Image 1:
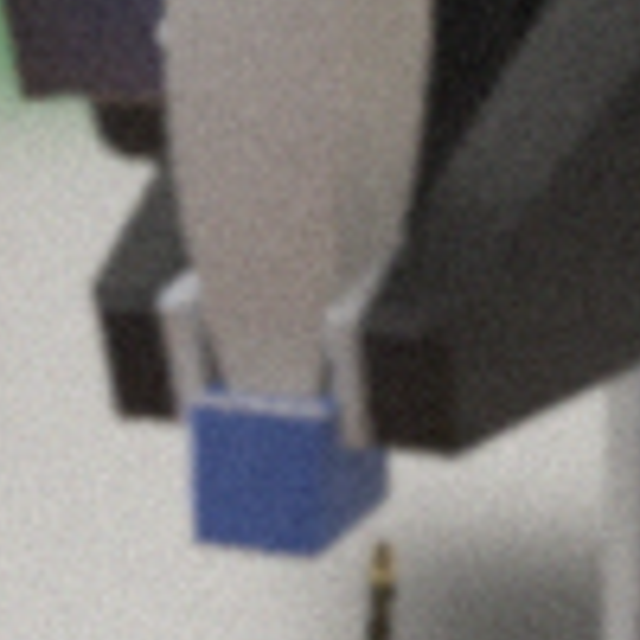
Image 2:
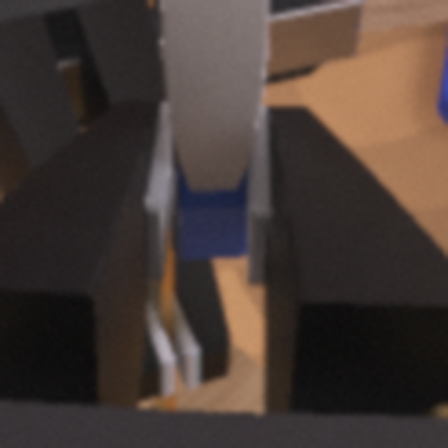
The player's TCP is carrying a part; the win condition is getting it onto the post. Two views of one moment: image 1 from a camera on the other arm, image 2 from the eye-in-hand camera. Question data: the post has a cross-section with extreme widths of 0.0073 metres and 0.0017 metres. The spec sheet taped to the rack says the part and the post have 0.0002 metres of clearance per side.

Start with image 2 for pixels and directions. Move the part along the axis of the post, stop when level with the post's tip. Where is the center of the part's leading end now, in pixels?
x=212, y=222

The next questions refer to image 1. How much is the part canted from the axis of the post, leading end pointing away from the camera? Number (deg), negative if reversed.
1.4

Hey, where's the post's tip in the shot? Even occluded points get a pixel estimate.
x=383, y=555

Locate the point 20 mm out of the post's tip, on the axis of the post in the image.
x=395, y=245

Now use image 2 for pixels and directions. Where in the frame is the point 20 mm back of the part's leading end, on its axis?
x=211, y=105

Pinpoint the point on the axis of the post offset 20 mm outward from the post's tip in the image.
x=151, y=94

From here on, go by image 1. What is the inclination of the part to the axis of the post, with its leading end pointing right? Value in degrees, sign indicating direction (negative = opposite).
0.1

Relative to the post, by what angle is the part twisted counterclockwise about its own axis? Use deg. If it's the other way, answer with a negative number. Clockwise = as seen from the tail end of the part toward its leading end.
-17.2

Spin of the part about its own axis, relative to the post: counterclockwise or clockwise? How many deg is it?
17.2° clockwise

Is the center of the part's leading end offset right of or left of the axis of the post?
left

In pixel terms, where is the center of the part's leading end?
x=293, y=522

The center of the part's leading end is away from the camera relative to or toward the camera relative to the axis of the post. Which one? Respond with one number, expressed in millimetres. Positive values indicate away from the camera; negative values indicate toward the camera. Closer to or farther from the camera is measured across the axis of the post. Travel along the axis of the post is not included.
5.7

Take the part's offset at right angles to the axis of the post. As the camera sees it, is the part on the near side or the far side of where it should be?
the far side

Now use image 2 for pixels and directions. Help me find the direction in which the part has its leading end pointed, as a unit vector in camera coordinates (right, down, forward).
[0.02, 0.68, 0.73]

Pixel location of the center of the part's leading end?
x=212, y=220

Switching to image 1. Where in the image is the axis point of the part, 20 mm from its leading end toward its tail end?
x=298, y=226

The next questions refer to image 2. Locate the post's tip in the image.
x=156, y=206

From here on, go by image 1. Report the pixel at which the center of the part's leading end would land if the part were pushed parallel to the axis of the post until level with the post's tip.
x=293, y=527

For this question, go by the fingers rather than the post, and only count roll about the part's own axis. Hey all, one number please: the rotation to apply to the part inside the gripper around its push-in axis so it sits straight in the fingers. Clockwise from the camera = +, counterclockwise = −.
4.7°

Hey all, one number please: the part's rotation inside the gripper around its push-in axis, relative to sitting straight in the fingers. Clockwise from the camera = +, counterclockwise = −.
-4.7°

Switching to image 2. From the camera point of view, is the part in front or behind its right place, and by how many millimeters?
In front, 3.2 mm

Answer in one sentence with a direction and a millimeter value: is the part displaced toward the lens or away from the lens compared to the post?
It is displaced 3.2 mm toward the lens.
